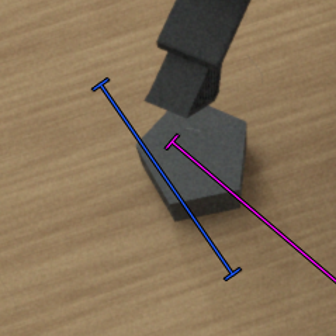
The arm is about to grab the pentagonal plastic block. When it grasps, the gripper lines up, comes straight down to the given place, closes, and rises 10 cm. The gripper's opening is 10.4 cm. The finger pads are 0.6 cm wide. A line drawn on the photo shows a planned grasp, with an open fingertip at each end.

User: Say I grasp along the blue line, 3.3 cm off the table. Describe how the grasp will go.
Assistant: It's held firmly, and lifts cleanly.
